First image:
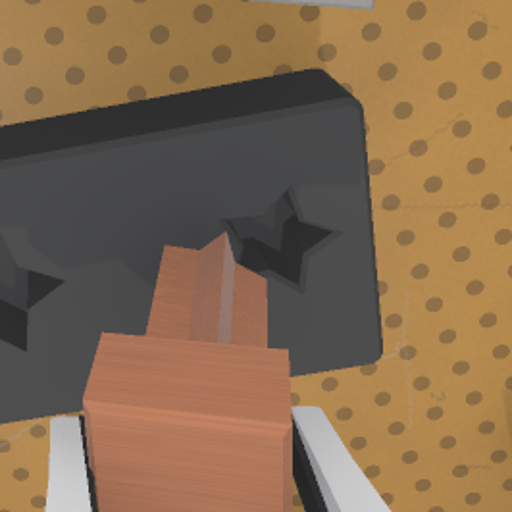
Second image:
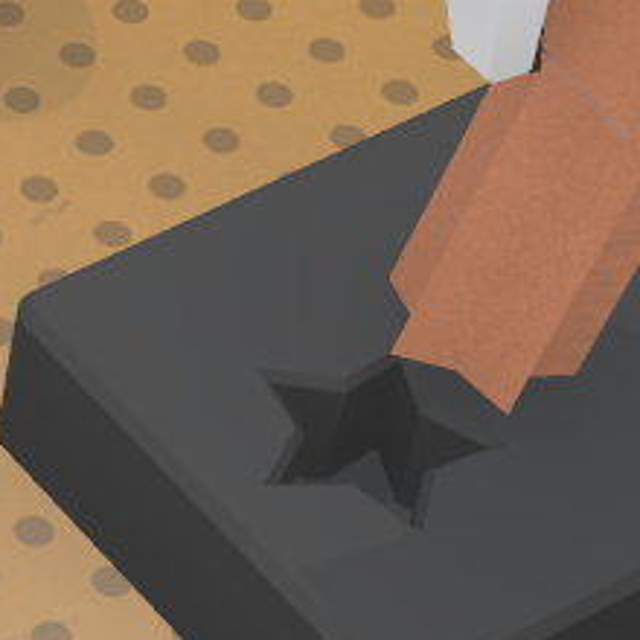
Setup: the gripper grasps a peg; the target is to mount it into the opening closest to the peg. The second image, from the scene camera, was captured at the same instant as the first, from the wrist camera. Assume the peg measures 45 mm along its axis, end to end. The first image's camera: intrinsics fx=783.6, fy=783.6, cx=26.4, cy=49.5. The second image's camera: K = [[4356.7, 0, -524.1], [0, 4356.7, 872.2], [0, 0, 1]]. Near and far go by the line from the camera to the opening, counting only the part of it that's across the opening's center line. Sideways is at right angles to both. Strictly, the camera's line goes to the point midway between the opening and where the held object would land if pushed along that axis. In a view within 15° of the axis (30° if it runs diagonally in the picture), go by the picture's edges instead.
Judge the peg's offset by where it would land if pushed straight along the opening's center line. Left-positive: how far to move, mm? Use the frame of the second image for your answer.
5.9 mm

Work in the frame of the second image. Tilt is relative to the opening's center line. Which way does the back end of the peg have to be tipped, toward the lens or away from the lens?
Toward the lens

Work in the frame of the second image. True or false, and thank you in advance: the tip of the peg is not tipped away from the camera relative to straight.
True

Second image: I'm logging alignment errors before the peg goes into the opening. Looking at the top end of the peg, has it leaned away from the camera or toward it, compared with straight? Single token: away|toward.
away

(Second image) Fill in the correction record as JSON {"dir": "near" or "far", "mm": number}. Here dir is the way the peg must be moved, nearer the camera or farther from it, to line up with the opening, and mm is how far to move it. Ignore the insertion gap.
{"dir": "near", "mm": 10.9}

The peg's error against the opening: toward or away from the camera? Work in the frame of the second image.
Away

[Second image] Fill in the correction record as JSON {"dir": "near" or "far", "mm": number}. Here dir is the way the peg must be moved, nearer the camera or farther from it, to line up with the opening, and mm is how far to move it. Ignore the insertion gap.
{"dir": "near", "mm": 10.9}

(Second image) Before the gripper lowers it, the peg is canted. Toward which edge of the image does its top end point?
Right

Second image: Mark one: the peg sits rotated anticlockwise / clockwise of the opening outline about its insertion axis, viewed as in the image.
clockwise

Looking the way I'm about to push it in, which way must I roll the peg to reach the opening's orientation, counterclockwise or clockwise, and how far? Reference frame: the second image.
Counterclockwise, 5.7°.

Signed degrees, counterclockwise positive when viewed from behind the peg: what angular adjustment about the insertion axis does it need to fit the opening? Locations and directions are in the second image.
+5.7
